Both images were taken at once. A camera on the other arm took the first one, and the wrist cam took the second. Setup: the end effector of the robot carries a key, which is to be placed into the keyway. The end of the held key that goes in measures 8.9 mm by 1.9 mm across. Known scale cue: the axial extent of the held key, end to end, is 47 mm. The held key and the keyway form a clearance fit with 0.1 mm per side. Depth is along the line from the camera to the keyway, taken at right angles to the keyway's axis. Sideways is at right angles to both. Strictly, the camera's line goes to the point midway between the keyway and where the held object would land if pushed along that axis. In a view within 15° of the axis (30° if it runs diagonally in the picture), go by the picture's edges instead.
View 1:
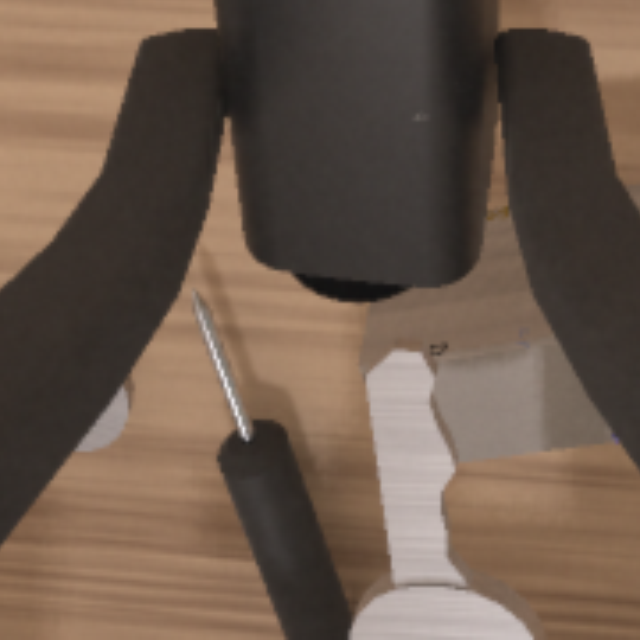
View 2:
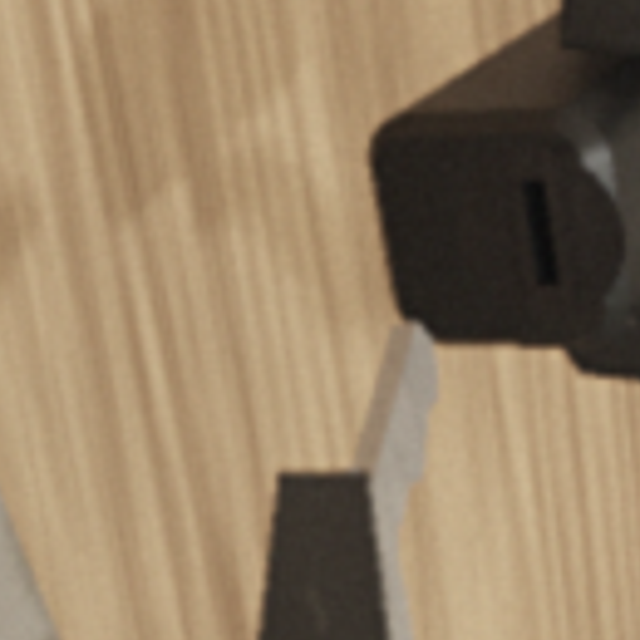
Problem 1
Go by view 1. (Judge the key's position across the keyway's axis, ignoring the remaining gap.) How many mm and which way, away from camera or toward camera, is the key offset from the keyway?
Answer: 1.2 mm away from the camera.
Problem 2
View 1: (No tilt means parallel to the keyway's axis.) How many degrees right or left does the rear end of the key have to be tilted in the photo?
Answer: 5° left.
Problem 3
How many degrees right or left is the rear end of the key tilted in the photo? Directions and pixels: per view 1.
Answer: 5° right.
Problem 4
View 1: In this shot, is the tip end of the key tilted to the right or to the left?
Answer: It's tilted to the left.
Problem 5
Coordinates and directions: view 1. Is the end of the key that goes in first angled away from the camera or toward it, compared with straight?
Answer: away
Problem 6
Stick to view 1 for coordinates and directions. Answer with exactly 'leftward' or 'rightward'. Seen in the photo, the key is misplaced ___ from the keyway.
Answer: rightward
